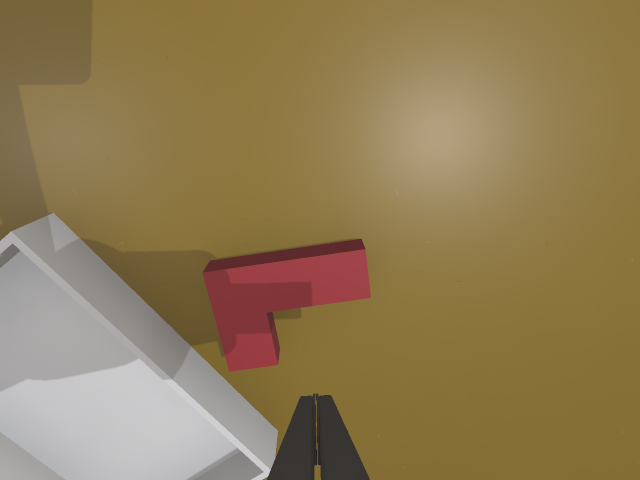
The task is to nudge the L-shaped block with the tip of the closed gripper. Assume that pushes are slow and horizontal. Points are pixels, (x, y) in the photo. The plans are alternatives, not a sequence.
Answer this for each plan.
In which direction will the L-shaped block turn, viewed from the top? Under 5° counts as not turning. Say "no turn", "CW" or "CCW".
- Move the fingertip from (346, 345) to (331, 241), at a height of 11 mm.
CCW
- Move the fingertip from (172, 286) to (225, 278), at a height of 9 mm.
CW
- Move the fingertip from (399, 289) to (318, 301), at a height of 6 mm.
no turn
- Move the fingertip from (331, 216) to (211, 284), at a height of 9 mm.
CCW
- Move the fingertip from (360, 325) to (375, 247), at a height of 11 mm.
CCW
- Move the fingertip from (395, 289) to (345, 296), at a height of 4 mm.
no turn
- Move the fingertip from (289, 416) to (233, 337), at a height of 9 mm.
CW
